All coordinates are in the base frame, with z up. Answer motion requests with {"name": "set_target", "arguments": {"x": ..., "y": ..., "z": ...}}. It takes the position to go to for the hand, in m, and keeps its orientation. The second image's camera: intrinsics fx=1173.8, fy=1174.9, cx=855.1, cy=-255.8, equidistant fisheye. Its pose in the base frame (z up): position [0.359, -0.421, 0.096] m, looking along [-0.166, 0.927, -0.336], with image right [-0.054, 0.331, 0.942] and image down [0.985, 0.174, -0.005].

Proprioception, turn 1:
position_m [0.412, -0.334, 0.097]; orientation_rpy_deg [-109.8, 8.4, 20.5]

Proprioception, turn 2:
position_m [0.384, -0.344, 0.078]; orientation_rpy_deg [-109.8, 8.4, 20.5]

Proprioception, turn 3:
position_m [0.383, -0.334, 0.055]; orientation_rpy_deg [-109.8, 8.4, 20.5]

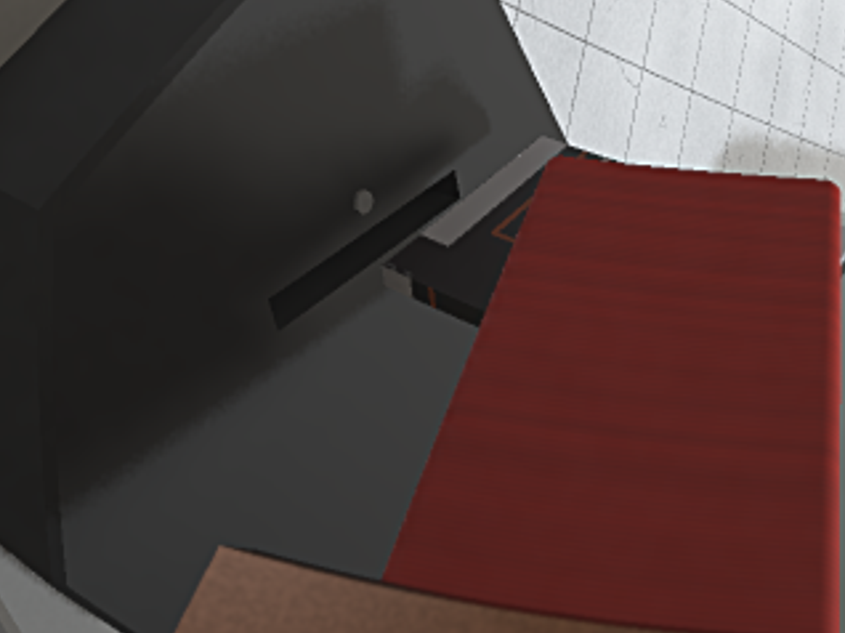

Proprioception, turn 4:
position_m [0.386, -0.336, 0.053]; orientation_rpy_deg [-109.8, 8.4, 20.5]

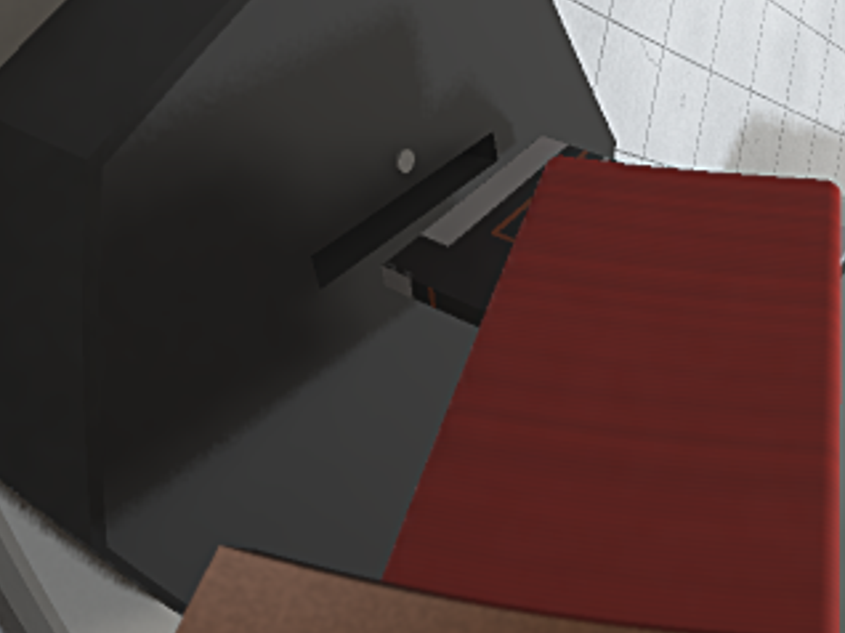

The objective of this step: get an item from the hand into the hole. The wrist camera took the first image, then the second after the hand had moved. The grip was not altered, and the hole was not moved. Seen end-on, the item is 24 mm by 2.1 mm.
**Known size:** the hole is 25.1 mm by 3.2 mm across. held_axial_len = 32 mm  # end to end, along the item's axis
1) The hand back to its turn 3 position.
{"name": "set_target", "arguments": {"x": 0.383, "y": -0.334, "z": 0.055}}
